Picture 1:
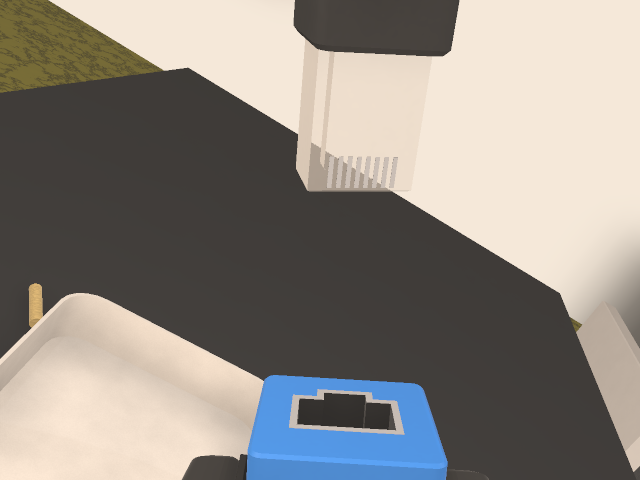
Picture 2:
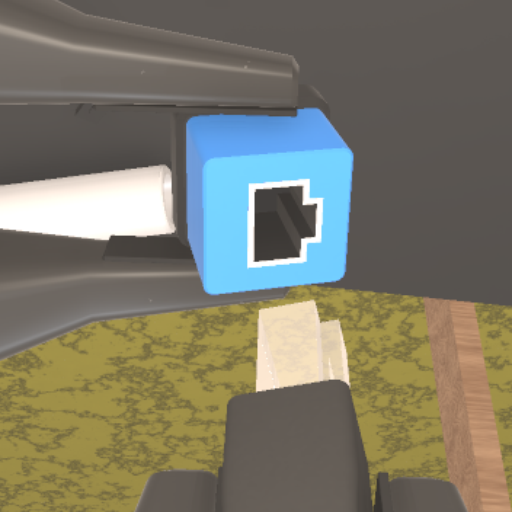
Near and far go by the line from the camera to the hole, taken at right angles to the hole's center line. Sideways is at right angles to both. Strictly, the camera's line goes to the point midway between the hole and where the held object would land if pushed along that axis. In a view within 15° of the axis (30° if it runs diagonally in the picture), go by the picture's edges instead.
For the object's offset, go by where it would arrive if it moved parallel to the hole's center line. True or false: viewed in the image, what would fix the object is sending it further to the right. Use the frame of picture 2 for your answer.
True
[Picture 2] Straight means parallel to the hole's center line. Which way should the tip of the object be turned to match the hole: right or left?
Left
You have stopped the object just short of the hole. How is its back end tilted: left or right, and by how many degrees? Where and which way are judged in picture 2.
Left, 14°
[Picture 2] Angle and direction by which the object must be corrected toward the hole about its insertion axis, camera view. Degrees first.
14° clockwise
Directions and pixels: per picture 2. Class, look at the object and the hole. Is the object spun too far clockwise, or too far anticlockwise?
anticlockwise
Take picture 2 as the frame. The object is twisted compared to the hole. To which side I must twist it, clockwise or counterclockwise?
Clockwise
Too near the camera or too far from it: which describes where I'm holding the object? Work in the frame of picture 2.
Too near the camera.
